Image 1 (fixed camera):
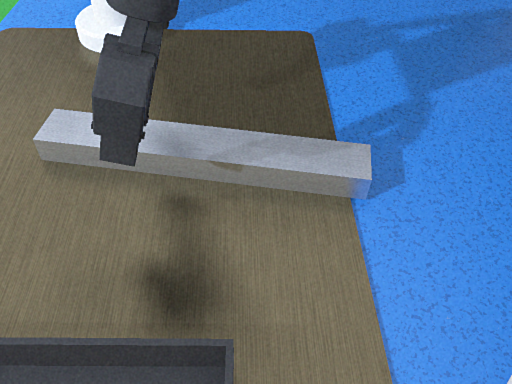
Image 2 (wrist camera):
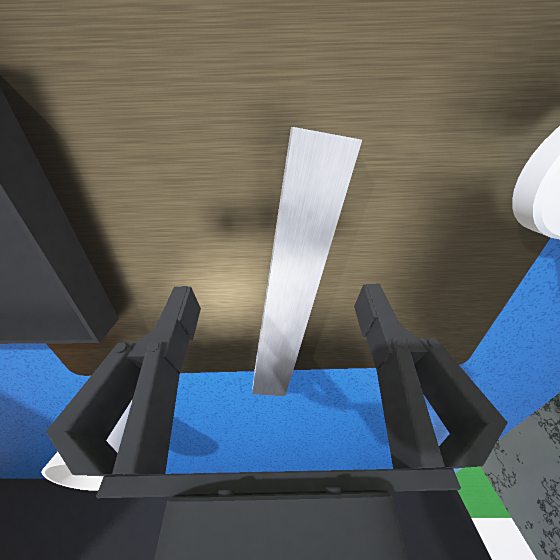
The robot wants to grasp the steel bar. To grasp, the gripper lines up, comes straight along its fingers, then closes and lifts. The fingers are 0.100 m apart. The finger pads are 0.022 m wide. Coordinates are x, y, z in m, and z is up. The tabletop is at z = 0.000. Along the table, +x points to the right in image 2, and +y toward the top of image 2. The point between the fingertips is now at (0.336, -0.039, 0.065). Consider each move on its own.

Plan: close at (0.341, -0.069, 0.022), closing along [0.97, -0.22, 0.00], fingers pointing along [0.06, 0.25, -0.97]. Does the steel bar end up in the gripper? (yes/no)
no

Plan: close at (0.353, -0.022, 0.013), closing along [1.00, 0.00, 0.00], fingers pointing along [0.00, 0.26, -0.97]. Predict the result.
It swings in the fingers, since they grip too far from its center of mass.

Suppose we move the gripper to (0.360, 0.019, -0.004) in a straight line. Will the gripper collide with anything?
Yes
